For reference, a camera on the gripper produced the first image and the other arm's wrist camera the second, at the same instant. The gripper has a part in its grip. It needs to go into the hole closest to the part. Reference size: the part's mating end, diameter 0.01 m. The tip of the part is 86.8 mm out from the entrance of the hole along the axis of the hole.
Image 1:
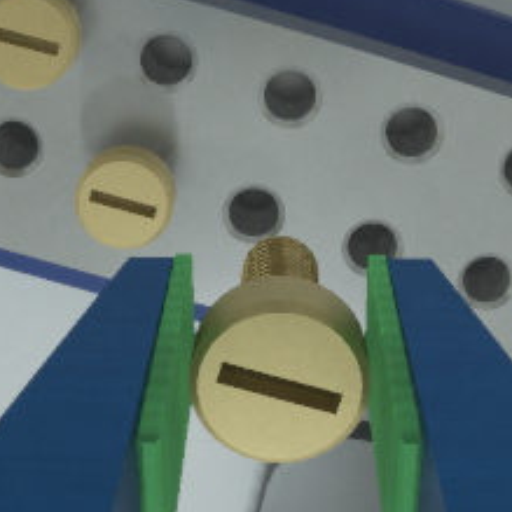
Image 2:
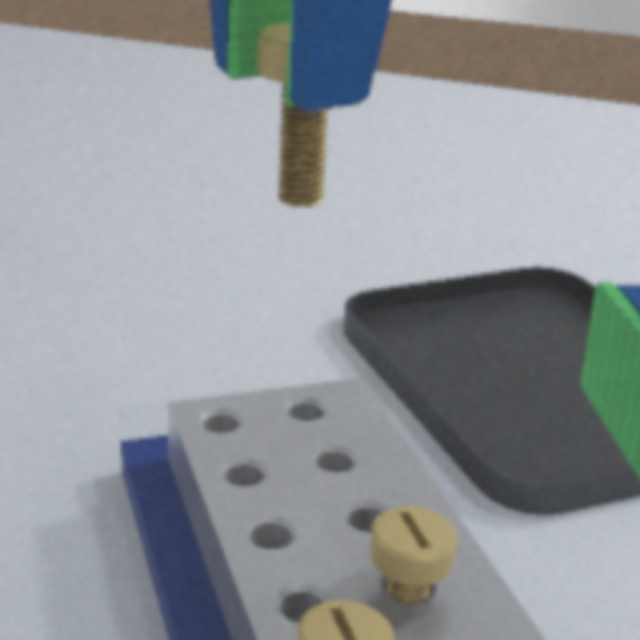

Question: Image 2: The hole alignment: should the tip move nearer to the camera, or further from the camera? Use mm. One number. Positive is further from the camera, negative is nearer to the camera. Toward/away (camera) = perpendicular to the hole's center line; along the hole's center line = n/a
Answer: -0.5
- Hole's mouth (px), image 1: [290, 97]
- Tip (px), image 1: [280, 269]
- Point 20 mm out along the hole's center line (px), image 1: [290, 121]
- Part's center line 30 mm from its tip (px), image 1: [279, 370]
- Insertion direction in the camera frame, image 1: [-0.01, -0.38, 0.93]
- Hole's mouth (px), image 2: [271, 532]
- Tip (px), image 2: [300, 200]
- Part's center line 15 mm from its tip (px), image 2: [303, 129]
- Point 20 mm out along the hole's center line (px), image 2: [273, 465]
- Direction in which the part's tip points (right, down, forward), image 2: [-0.01, 0.88, 0.47]
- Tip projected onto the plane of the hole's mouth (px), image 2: [286, 531]
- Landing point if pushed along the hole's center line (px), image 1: [280, 114]
